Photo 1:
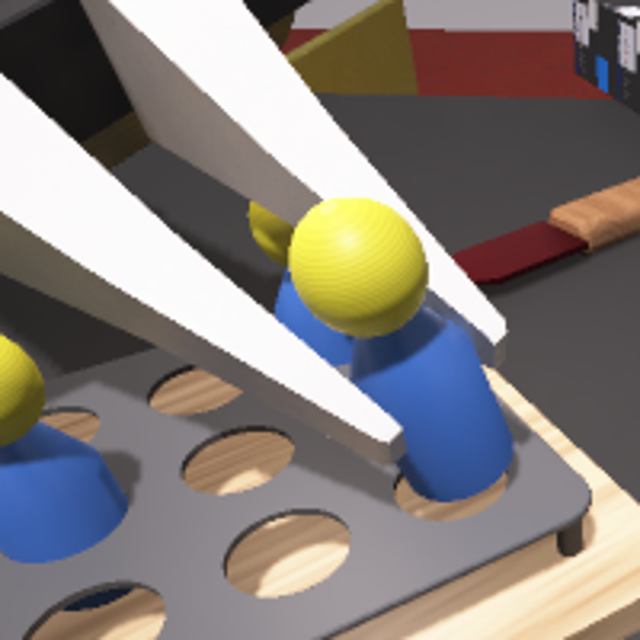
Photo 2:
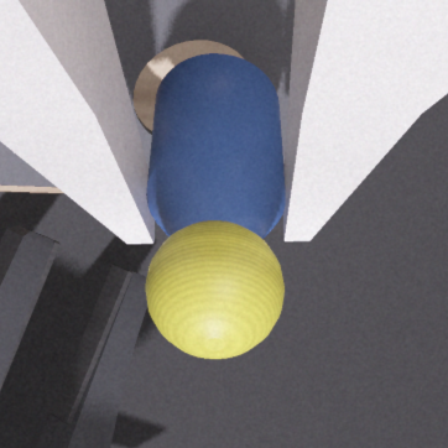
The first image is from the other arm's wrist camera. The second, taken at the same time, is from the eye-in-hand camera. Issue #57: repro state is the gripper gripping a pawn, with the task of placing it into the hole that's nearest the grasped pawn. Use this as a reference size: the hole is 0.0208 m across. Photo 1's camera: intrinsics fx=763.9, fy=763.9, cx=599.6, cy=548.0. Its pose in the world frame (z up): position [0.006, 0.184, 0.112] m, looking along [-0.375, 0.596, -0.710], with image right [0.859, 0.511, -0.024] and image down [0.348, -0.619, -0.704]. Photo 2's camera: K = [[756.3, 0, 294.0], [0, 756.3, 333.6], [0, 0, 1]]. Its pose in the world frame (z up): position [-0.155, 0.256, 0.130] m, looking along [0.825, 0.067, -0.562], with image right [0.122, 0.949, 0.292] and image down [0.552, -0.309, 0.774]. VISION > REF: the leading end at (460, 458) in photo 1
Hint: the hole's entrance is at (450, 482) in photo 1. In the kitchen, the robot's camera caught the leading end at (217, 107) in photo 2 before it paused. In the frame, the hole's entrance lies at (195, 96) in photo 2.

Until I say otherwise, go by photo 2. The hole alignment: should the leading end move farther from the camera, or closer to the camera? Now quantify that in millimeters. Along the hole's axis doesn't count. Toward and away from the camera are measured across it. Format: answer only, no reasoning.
1 mm closer
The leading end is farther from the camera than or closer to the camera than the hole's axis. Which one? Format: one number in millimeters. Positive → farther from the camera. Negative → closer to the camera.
1
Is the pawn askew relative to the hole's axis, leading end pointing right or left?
Right
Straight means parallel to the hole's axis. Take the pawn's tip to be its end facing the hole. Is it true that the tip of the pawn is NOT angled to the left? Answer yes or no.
yes
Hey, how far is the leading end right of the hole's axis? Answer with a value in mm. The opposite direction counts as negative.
3
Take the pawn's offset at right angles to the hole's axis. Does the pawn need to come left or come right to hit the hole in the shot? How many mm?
Left, 3 mm
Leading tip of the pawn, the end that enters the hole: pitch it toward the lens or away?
Toward the lens
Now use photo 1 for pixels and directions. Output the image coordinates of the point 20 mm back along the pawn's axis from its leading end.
(417, 377)
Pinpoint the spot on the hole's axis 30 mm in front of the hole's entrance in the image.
(419, 334)
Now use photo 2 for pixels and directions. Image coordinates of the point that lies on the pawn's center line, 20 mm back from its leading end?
(216, 187)
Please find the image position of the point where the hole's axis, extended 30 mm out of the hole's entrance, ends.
(240, 219)
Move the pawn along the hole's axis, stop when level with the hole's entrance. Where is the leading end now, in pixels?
(212, 94)
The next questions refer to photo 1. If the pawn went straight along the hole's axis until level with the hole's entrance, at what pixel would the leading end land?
(463, 474)
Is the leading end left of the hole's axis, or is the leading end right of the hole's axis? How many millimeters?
3 mm right
